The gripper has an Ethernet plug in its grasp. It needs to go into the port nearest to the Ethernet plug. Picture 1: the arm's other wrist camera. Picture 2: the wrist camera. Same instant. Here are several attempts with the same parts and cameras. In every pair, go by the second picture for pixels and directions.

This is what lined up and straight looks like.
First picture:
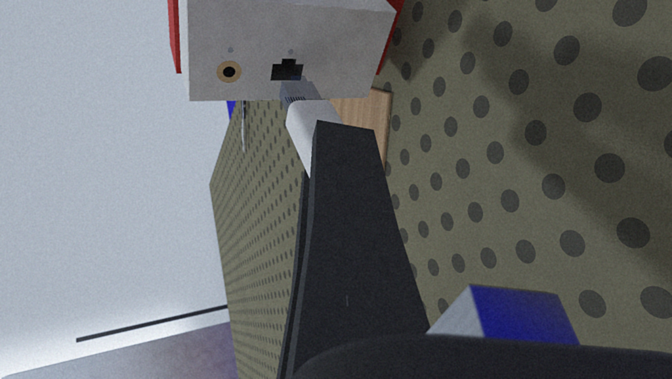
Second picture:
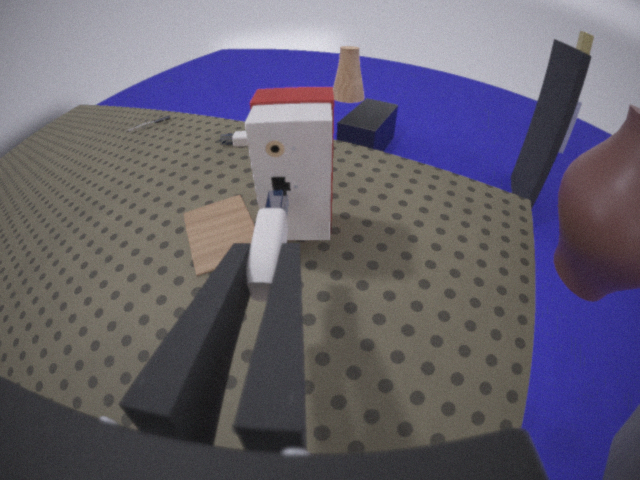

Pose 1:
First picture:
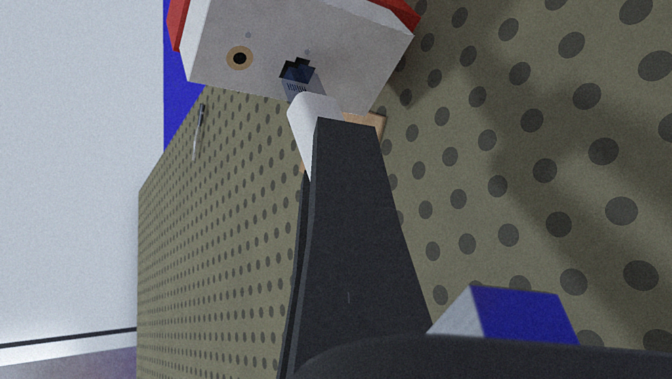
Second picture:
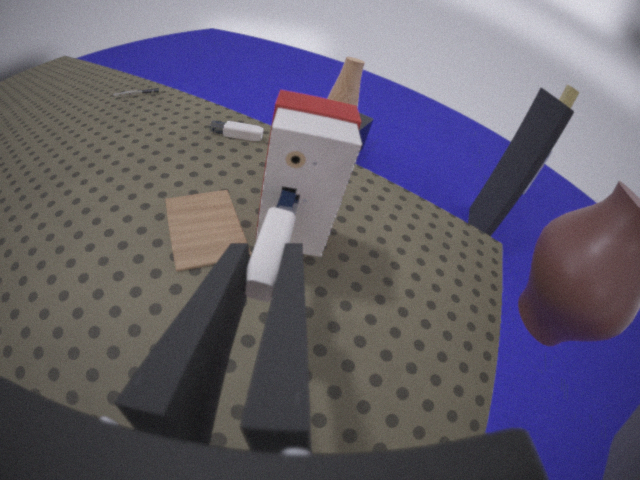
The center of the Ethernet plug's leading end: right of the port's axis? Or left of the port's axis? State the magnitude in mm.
0.0 mm
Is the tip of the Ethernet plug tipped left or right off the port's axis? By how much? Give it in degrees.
right, 7.0°
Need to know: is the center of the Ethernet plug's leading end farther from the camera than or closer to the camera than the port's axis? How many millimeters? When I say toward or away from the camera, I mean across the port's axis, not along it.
closer, 0.3 mm
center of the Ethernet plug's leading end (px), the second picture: (287,200)
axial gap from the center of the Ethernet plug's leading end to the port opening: 3.0 mm
